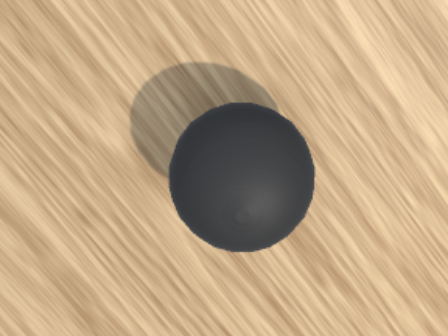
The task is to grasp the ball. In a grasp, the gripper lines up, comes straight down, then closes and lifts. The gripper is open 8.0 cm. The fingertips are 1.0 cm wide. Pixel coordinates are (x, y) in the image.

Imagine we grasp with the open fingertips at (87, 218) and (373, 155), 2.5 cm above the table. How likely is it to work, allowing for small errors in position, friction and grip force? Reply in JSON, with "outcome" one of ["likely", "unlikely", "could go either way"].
{"outcome": "could go either way"}
